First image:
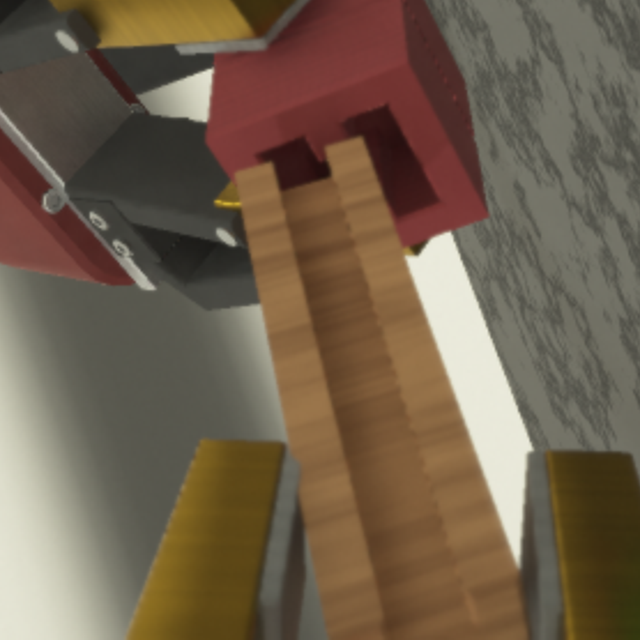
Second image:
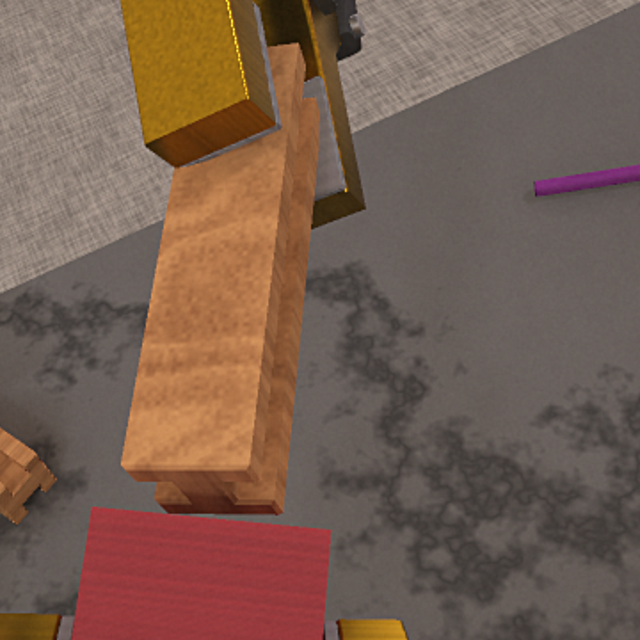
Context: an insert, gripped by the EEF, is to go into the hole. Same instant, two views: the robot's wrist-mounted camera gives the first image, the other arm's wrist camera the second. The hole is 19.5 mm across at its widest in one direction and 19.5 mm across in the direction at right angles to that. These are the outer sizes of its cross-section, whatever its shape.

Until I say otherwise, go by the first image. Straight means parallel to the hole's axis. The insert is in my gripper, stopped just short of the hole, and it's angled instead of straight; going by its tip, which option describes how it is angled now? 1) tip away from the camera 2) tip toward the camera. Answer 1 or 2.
1

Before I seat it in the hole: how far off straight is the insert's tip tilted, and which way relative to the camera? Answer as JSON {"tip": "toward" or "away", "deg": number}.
{"tip": "away", "deg": 4}

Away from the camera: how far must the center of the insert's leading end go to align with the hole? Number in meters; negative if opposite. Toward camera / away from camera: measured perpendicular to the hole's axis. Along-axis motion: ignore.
0.0001

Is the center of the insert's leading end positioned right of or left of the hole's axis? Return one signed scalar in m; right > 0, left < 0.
-0.0056

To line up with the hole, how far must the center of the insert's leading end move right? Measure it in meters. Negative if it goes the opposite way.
0.0056

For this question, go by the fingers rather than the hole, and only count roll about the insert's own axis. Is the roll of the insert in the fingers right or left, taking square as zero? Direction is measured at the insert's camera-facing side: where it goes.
Left

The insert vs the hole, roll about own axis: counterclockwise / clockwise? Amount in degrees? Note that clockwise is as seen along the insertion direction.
Clockwise, 13°

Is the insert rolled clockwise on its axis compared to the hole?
Yes

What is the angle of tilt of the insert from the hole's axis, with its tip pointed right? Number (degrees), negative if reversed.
-9

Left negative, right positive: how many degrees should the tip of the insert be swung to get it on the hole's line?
9°
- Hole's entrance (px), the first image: (352, 180)
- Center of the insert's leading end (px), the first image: (312, 203)
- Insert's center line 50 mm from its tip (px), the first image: (388, 474)
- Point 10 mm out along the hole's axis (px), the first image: (354, 227)
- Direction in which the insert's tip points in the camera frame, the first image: [-0.24, -0.50, 0.83]
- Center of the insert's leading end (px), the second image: (204, 493)
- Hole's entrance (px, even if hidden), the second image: (220, 534)
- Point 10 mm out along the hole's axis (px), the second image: (228, 464)
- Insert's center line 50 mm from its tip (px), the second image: (245, 196)
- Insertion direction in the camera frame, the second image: [-0.11, 0.95, -0.30]
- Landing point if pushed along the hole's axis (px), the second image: (200, 527)
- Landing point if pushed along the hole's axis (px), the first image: (311, 181)

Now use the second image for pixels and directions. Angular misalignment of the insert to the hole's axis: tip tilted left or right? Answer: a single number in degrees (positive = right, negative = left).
-1
